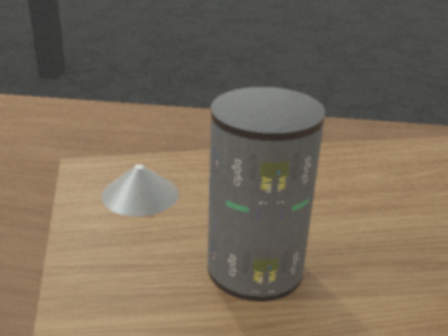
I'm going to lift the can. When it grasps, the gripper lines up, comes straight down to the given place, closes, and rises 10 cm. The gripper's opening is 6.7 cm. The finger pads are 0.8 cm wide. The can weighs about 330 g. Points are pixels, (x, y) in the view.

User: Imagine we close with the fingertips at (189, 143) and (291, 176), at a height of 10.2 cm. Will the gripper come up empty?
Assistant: Yes.
